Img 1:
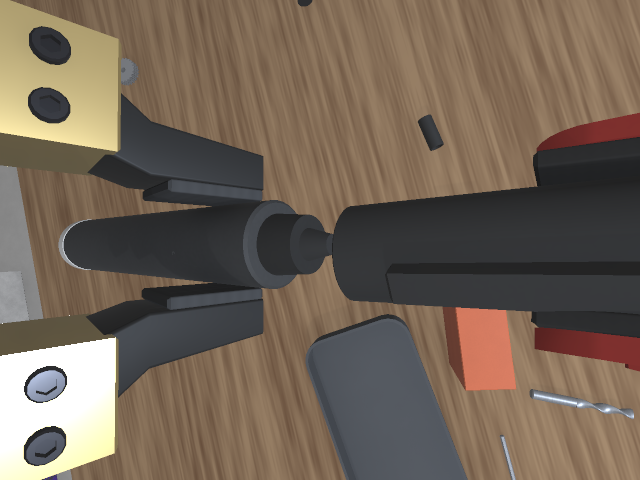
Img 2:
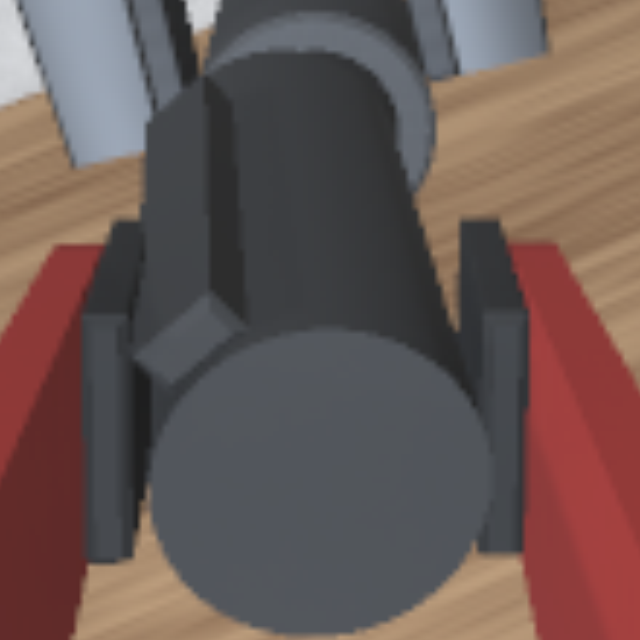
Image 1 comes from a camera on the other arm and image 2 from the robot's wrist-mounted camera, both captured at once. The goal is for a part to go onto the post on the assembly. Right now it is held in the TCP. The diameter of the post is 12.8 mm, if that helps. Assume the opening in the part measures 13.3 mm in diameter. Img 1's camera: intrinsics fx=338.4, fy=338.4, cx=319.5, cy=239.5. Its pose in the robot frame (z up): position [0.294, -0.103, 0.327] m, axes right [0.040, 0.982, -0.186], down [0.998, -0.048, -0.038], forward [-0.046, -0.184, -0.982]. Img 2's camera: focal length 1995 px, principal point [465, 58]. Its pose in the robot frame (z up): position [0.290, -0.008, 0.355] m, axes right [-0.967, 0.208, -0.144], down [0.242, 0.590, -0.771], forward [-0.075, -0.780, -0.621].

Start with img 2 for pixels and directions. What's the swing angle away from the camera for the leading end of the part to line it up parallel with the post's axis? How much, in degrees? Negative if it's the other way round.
4.6
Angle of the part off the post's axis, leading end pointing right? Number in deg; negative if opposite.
-3.4
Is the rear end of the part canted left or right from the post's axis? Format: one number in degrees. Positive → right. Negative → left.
3.4
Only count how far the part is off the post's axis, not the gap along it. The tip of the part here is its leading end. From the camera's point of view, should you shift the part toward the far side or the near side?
The far side
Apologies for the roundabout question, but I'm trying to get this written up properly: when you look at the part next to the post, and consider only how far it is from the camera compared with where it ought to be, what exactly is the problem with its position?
It's too close to the camera
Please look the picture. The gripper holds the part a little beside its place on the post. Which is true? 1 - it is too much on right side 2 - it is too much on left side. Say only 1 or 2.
2
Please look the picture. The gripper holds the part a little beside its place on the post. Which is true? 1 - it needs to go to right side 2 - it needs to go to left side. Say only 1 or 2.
1
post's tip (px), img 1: [332, 244]
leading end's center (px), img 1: [353, 253]
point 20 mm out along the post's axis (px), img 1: [443, 244]
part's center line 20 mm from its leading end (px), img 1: [490, 249]
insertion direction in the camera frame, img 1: [-0.81, 0.01, 0.59]
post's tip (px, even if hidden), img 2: [315, 181]
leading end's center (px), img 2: [280, 161]
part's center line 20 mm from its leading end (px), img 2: [295, 283]
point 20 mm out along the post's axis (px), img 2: [315, 272]
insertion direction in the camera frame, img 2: [-0.08, -0.21, 0.97]
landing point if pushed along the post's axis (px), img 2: [281, 136]
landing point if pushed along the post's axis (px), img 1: [320, 252]
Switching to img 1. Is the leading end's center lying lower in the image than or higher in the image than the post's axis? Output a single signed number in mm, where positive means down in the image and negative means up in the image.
2
